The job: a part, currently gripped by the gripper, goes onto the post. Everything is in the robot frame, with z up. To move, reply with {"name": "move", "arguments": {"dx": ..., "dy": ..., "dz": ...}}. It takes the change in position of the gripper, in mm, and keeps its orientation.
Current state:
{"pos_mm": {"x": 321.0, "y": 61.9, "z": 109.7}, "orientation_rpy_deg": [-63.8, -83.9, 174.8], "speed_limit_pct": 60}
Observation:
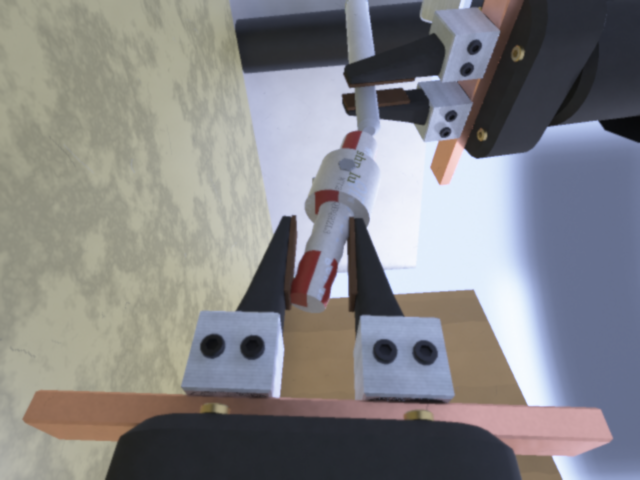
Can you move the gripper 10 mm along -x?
{"name": "move", "arguments": {"dx": -10.0, "dy": 0.0, "dz": 0.0}}
